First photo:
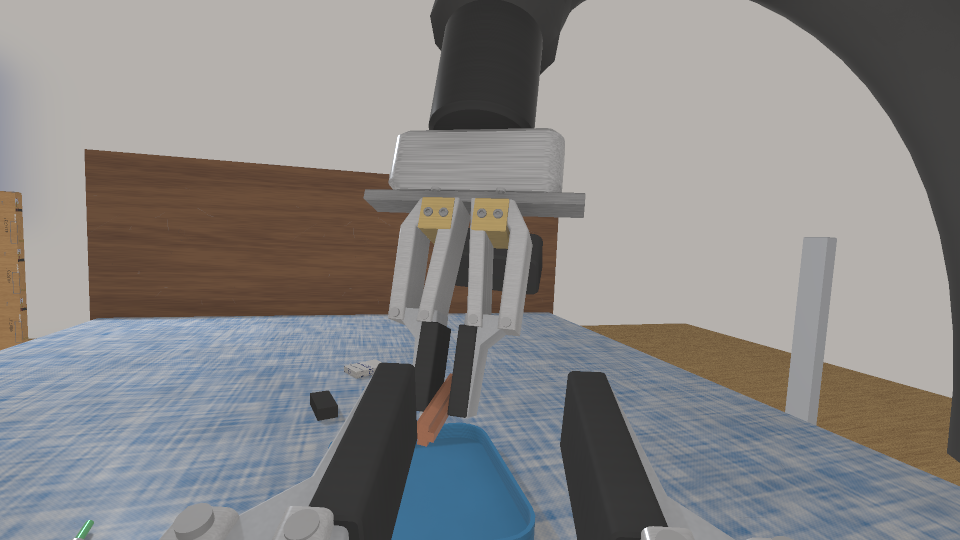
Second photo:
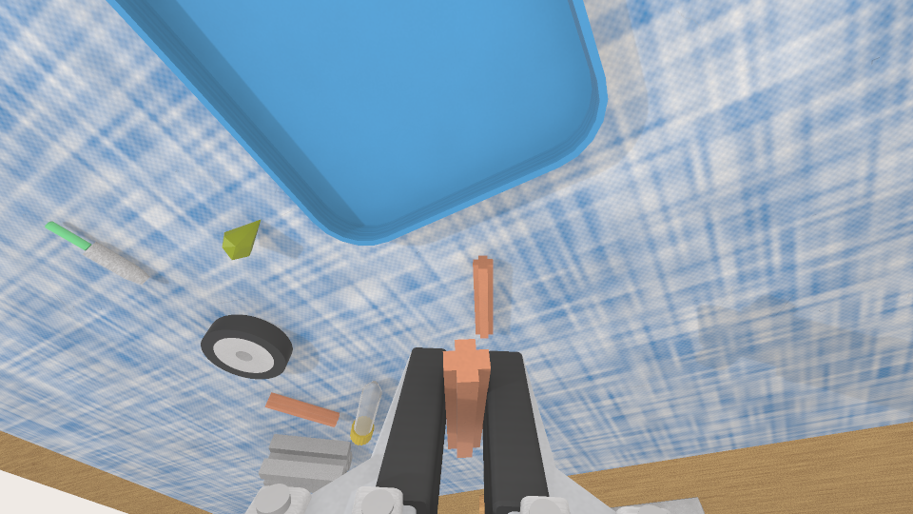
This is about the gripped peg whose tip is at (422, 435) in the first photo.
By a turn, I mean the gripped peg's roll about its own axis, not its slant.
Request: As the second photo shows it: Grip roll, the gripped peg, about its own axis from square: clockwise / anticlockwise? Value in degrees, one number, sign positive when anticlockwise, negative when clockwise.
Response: +6
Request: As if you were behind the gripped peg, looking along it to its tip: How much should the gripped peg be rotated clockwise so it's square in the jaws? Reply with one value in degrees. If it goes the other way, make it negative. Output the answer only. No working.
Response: +6
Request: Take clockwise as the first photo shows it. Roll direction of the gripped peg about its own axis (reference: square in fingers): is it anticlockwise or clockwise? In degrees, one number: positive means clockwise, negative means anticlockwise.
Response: +6
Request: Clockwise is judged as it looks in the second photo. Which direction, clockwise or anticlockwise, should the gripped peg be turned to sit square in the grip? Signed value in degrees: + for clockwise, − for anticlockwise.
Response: +6
